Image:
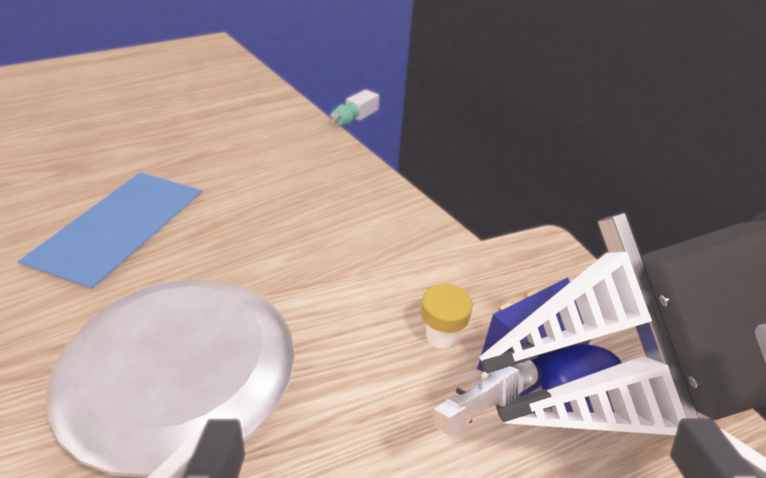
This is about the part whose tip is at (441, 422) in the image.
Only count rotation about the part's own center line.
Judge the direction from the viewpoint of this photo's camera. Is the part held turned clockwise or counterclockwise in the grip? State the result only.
Clockwise
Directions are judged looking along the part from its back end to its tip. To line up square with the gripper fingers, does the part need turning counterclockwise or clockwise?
Clockwise
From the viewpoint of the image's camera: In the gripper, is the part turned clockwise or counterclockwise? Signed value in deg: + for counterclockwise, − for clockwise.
-24
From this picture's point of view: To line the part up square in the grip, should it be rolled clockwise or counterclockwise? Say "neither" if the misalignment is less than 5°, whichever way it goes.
Counterclockwise
